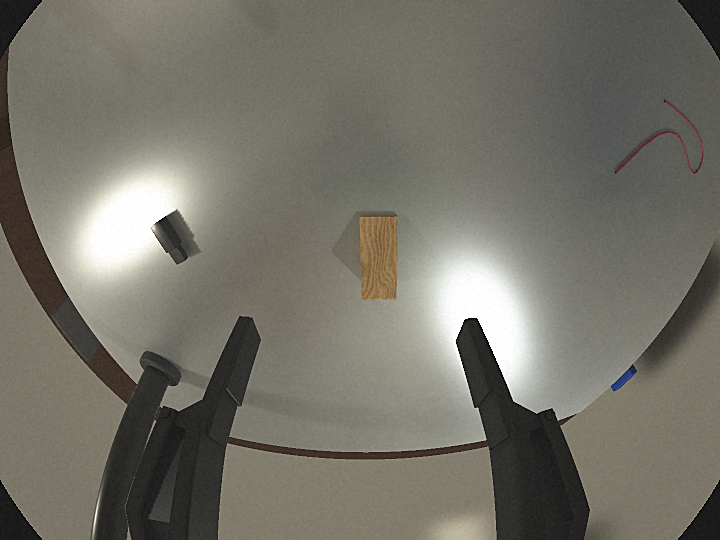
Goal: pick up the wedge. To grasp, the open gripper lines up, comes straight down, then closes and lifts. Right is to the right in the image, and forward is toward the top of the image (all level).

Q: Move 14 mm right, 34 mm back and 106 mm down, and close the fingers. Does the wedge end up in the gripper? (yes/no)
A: yes

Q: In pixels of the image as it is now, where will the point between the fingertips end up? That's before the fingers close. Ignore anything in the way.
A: [374, 263]

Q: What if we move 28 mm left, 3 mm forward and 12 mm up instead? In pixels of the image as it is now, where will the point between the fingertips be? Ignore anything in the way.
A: [295, 348]

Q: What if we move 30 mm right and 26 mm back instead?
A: [413, 361]

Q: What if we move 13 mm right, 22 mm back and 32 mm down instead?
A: [378, 316]

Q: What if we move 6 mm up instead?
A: [358, 342]

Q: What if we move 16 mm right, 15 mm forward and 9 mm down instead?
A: [392, 296]

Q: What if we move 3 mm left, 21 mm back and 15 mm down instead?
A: [352, 336]

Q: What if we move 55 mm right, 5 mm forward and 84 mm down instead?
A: [433, 237]

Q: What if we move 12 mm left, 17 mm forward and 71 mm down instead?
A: [339, 229]
